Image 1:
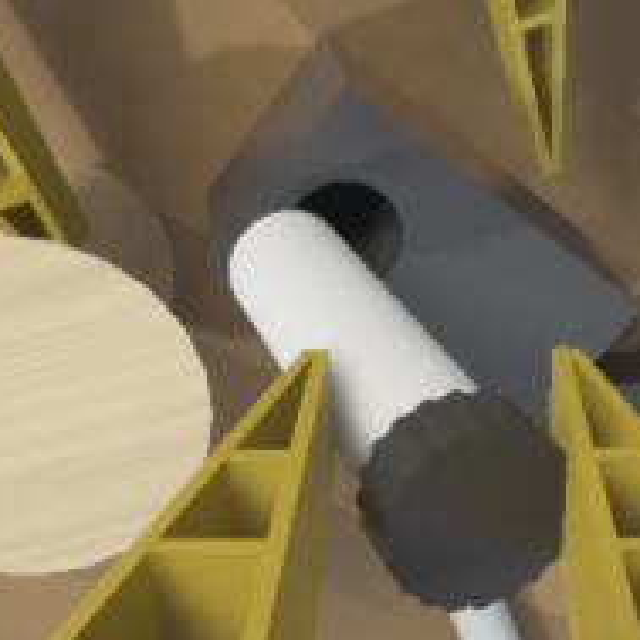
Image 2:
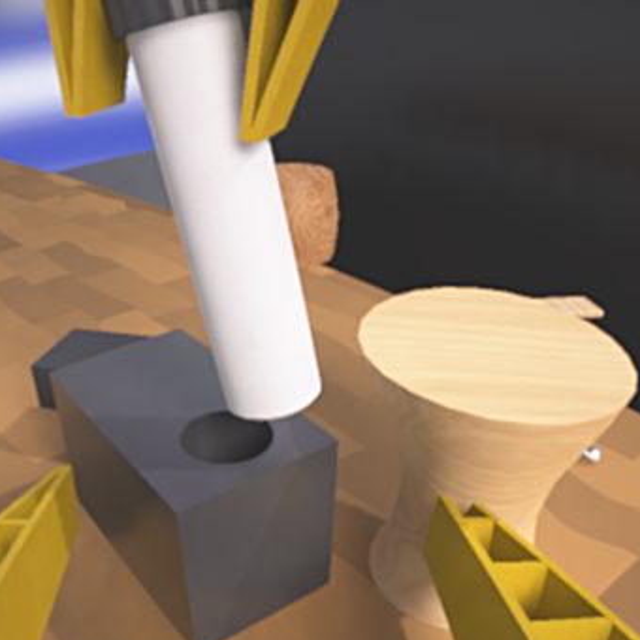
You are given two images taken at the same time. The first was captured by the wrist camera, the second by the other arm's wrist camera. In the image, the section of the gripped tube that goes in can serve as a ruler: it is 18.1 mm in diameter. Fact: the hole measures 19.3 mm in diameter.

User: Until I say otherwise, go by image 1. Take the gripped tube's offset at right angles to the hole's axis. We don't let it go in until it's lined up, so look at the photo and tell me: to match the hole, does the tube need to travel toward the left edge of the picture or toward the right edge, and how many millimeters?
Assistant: Toward the right edge, 10 mm

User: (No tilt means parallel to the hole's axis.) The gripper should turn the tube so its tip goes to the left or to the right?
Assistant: So the tip goes to the right.

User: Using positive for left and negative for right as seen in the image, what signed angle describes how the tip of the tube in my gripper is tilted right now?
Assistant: 11°

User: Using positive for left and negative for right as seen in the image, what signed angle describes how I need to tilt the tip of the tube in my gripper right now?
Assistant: -11°

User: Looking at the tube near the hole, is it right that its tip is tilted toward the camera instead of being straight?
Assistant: Yes

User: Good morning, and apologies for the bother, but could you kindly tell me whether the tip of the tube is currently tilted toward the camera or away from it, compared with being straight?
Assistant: Toward

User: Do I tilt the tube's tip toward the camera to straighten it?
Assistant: No.
